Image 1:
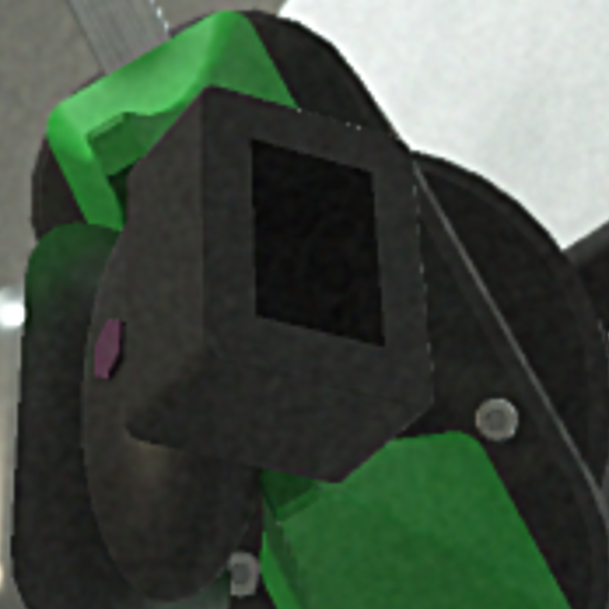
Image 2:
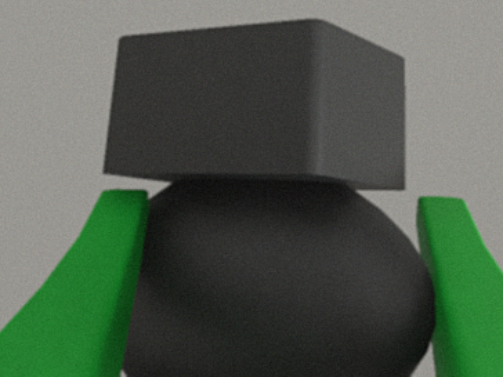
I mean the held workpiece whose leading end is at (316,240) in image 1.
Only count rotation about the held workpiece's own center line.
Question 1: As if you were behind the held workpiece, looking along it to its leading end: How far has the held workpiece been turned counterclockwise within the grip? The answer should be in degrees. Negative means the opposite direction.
+31
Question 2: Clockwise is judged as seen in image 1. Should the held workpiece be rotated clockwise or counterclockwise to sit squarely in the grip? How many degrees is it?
31° counterclockwise
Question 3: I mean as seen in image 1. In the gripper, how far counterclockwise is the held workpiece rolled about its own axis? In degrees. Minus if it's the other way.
-31
